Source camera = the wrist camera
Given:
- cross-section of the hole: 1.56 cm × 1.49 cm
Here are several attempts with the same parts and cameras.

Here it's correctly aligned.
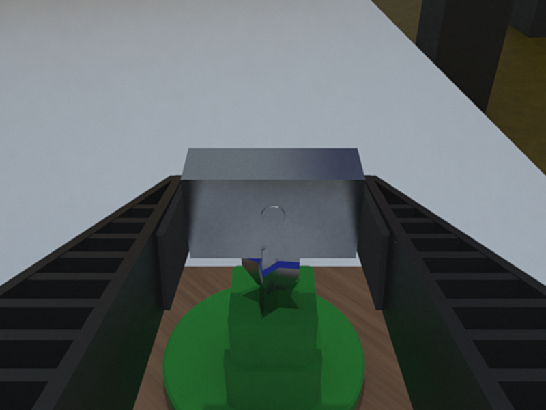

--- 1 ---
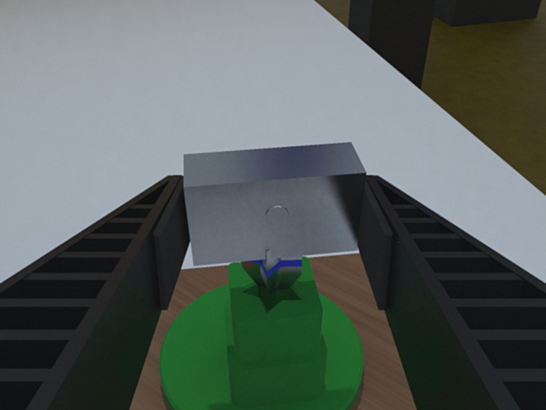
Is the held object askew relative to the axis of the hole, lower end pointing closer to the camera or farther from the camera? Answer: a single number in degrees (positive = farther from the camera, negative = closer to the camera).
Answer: 0
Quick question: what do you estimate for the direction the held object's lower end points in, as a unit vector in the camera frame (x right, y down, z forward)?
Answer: [0.01, 0.80, 0.60]

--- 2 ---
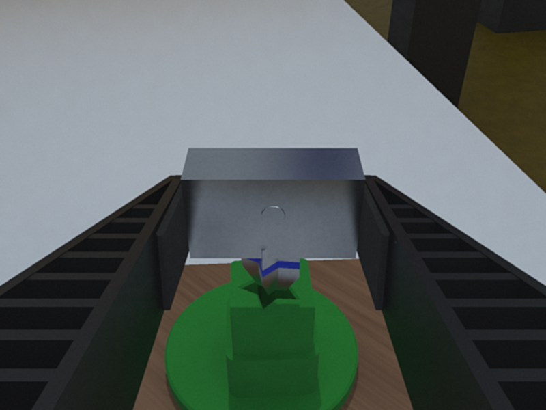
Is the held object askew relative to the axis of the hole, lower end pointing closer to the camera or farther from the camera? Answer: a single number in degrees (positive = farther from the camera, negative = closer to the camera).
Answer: 0
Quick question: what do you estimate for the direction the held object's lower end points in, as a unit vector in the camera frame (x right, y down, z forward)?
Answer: [0.00, 0.80, 0.60]

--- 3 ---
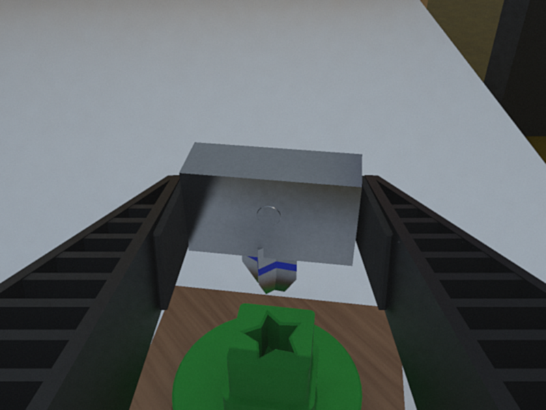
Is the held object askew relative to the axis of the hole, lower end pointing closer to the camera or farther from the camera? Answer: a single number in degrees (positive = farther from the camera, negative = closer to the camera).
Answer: 0
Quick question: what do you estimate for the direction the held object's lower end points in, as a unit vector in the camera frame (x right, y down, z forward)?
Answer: [0.00, 0.80, 0.60]

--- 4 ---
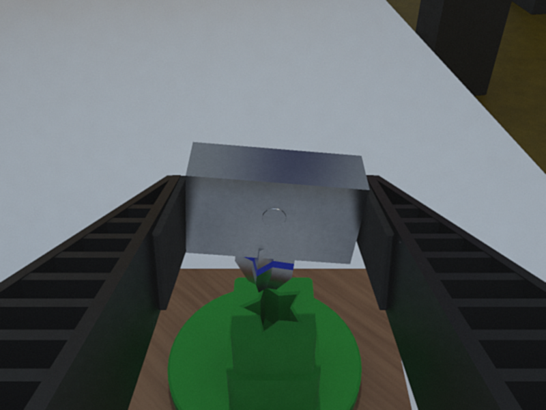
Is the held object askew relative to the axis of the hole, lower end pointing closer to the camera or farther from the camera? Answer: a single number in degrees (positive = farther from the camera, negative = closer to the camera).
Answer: 0
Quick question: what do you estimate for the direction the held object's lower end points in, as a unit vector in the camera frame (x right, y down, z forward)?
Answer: [-0.10, 0.78, 0.62]
